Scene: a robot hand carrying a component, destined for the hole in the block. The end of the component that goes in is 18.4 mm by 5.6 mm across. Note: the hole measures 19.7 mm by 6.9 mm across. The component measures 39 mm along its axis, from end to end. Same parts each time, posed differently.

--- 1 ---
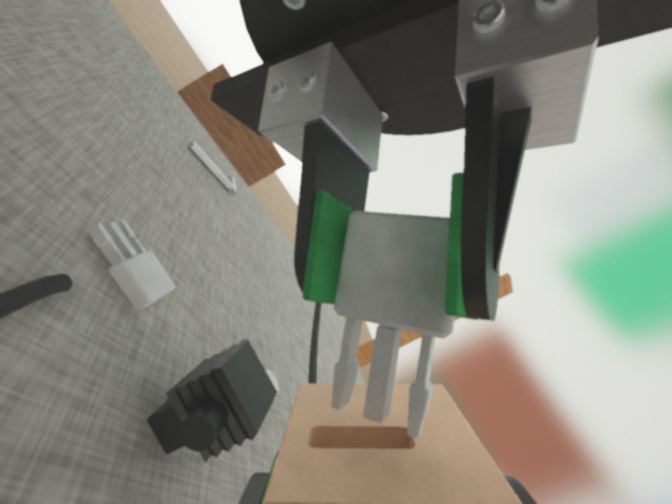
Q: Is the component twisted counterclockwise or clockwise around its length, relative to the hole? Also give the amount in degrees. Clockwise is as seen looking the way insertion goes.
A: Clockwise, 23°
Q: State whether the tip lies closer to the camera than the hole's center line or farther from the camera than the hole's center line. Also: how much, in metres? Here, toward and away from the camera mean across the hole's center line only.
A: 0.000 m
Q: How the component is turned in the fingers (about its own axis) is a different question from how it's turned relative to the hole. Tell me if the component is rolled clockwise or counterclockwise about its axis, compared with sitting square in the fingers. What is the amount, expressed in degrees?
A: Counterclockwise, 8°

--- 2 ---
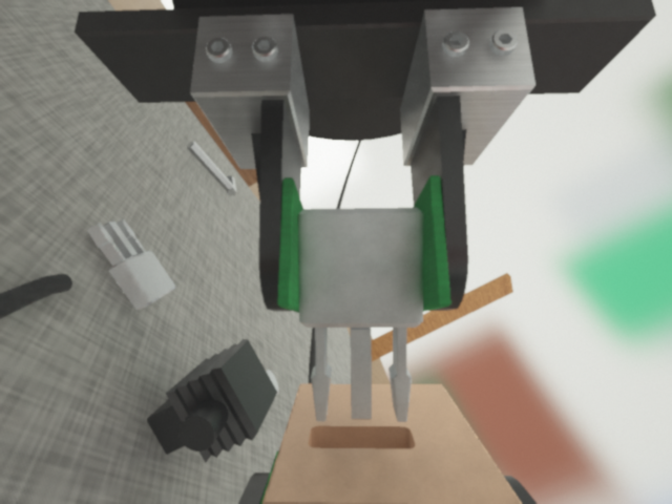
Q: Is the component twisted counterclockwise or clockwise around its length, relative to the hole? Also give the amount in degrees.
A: 0°
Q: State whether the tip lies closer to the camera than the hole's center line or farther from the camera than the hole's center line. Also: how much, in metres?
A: 0.000 m
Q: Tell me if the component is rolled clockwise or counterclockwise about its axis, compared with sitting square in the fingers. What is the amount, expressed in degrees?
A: 0°

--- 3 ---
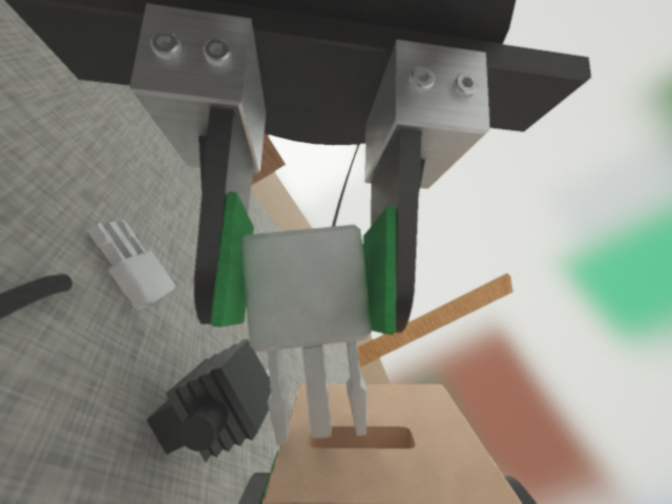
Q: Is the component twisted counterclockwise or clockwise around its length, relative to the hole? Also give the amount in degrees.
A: Counterclockwise, 3°
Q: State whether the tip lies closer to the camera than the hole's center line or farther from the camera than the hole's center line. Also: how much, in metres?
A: 0.000 m
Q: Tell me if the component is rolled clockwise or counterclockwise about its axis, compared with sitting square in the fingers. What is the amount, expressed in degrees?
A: Clockwise, 5°

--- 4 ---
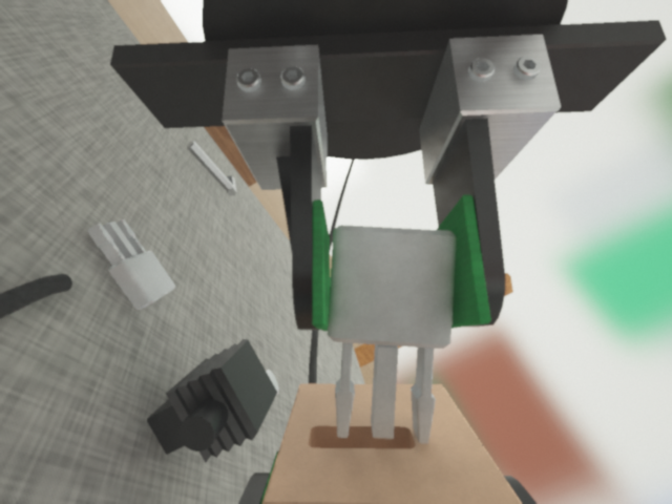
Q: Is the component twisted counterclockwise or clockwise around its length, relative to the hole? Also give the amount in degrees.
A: 0°
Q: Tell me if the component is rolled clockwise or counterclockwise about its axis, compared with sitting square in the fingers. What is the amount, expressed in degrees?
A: 0°

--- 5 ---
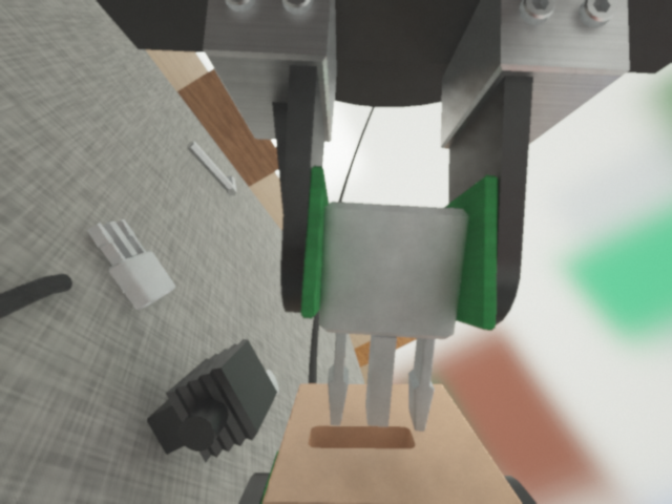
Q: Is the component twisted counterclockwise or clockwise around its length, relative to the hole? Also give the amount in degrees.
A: 0°
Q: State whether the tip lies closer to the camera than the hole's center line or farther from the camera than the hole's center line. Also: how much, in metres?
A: Closer, 0.002 m
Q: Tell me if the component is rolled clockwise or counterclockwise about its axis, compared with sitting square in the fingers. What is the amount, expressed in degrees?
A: 0°

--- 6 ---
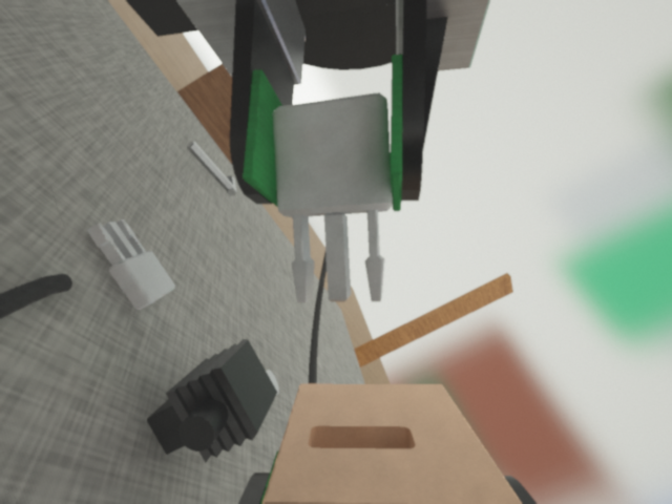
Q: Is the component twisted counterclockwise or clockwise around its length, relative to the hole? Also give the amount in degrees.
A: Clockwise, 10°
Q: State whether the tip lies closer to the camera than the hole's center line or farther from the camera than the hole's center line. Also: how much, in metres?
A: Farther, 0.005 m
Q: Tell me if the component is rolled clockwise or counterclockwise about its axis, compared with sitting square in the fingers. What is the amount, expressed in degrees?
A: 0°

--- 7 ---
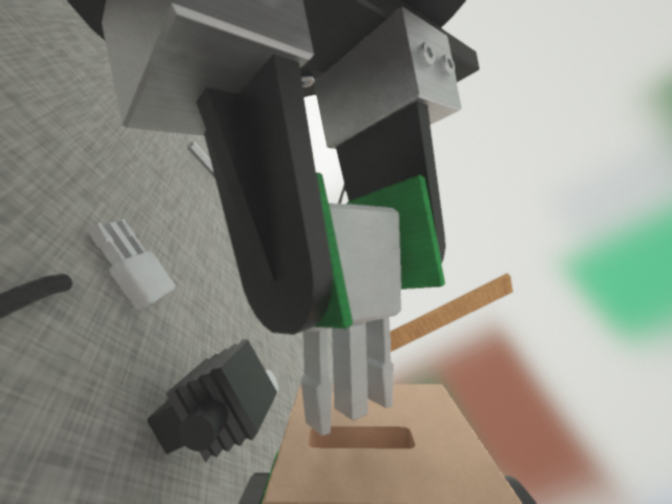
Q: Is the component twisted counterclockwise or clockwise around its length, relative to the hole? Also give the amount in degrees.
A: Counterclockwise, 38°
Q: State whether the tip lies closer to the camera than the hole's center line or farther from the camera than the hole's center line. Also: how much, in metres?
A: Closer, 0.001 m
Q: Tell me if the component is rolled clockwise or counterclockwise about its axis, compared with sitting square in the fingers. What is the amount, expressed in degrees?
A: Clockwise, 7°

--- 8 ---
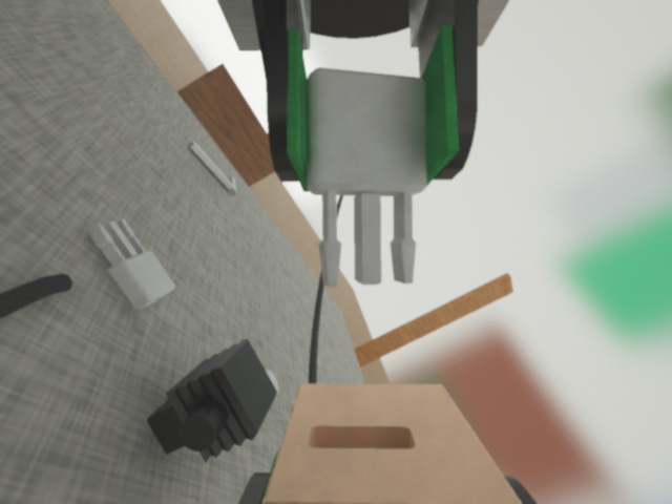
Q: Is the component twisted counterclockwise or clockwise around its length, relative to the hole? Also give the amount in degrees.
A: Counterclockwise, 14°
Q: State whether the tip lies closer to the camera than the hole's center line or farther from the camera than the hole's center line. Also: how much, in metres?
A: Farther, 0.002 m
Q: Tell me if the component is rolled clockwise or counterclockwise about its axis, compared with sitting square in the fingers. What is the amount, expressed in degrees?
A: Counterclockwise, 13°
